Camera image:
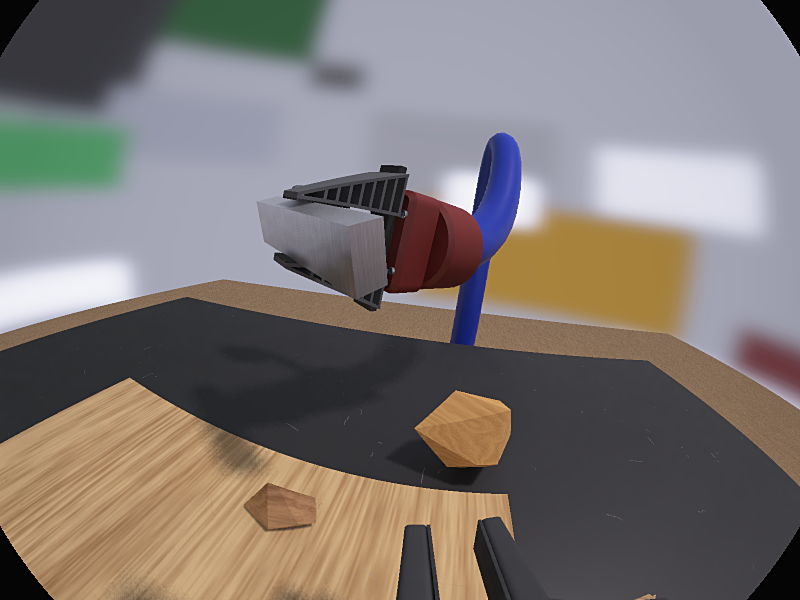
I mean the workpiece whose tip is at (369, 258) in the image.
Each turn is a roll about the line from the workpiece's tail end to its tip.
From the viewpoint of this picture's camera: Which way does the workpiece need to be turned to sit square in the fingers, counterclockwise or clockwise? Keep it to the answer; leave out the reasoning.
clockwise

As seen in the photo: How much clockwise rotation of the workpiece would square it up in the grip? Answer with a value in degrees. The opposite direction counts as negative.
20

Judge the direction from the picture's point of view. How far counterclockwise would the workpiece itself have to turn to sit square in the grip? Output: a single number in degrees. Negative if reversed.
-20

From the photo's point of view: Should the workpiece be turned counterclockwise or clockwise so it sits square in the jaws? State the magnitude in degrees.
clockwise, 20°
